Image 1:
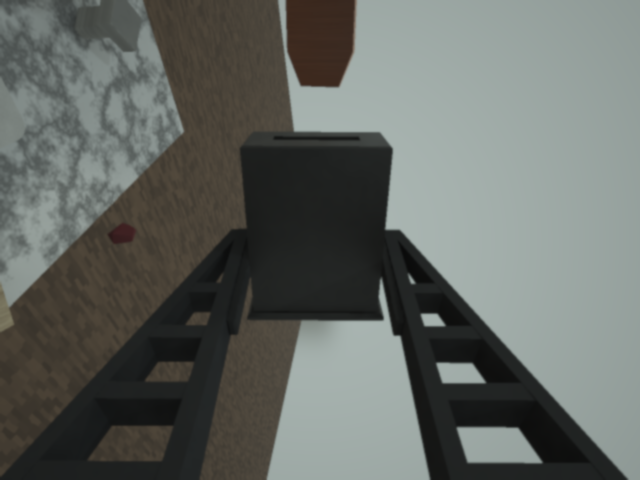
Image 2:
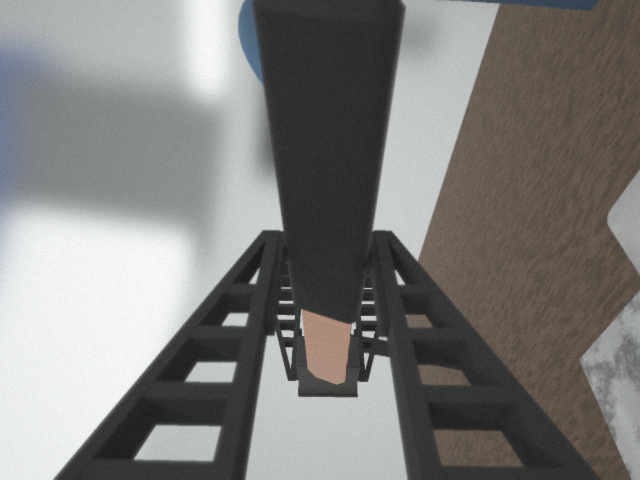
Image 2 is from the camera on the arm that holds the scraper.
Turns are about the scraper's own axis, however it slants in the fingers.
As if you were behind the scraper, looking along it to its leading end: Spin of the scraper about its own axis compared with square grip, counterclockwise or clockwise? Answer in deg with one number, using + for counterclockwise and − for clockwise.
-19
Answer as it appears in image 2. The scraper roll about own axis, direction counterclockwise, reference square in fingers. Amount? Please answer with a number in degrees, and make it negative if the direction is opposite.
-19
